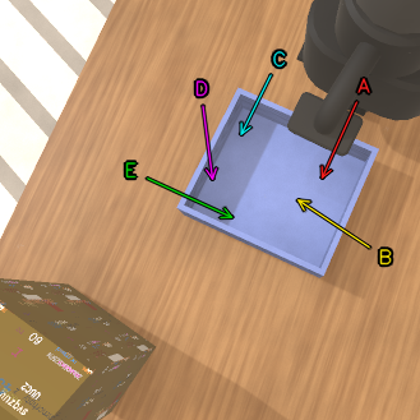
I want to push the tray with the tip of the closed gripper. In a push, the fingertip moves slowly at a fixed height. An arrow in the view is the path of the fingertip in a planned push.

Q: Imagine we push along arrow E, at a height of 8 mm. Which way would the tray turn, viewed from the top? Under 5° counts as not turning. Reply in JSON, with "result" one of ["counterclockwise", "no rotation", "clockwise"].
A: {"result": "counterclockwise"}

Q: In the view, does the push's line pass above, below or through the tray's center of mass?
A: Below it

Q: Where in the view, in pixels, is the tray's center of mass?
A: (278, 184)

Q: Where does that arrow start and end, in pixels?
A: From (147, 178) to (231, 217)
